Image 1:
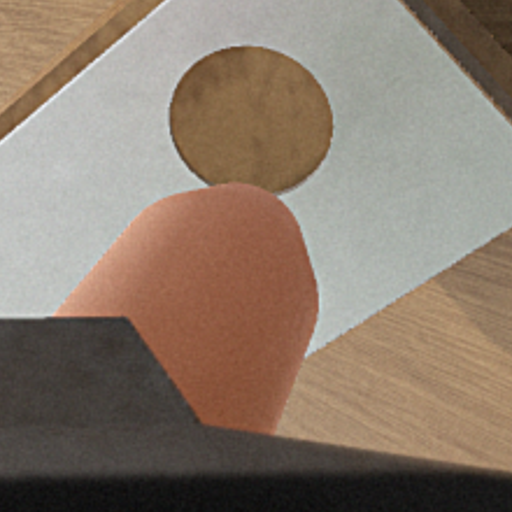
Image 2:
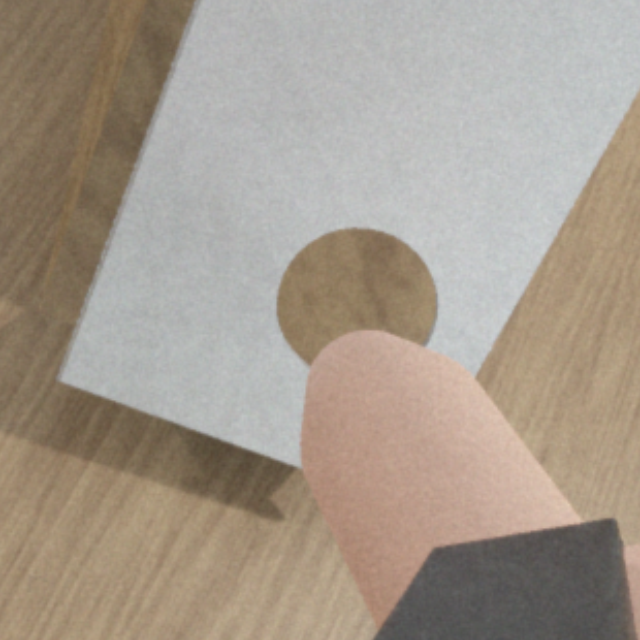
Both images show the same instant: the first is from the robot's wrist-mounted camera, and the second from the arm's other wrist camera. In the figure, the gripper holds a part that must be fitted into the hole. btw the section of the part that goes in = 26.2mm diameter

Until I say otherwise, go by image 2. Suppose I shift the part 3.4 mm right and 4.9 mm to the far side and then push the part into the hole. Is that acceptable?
Not yet. Swing the part's rear end 6 degrees left, pivoting on its tip. Then make that move, and slide it straight in.
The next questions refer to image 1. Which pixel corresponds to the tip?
(242, 240)
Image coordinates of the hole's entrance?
(249, 123)
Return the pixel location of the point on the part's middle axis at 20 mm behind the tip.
(204, 303)
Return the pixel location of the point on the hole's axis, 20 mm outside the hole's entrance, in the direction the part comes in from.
(231, 169)
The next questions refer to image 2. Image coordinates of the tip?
(365, 387)
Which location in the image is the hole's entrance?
(359, 309)
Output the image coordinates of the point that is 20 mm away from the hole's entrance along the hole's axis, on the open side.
(381, 365)
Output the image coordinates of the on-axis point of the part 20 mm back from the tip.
(408, 458)
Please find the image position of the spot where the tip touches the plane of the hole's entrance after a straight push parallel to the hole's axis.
(328, 289)
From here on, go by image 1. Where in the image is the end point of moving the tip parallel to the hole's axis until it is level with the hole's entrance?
(269, 153)
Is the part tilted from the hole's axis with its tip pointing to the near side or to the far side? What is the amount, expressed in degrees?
0 degrees
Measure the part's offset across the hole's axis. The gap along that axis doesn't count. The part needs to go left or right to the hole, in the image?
Left
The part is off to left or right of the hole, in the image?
Right
